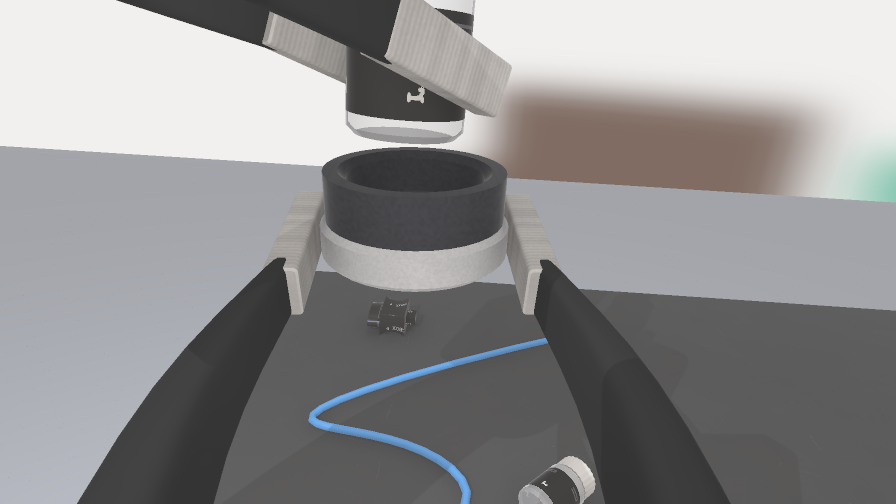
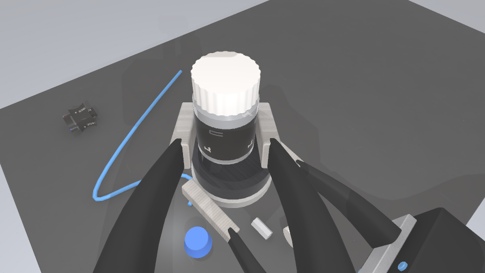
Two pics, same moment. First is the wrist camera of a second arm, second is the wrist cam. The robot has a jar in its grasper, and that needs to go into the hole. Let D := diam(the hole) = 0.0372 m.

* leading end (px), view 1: (404, 134)
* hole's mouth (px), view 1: (415, 168)
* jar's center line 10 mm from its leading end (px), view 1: (406, 95)
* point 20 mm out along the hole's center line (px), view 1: (416, 90)
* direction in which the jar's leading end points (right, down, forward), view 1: [-0.08, 0.93, 0.36]
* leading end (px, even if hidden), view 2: (226, 143)
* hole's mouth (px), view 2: (233, 151)
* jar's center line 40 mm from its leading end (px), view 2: (226, 88)
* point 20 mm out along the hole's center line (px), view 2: (234, 131)
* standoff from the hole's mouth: 8.2 mm
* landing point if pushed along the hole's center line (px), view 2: (226, 151)
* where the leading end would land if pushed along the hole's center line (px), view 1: (404, 165)
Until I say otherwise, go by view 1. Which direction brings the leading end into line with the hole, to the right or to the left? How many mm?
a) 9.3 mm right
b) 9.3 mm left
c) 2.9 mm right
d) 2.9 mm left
c
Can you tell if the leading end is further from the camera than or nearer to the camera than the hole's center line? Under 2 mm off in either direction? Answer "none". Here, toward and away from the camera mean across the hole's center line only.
further
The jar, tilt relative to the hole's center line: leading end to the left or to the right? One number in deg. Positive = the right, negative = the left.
-3
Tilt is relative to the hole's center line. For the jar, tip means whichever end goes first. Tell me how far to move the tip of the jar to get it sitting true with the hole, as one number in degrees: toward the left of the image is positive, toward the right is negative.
-3°
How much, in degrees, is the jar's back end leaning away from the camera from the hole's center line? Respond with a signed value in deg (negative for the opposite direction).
+3
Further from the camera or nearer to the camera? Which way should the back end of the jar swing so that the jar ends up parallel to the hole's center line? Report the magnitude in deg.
nearer, 3°
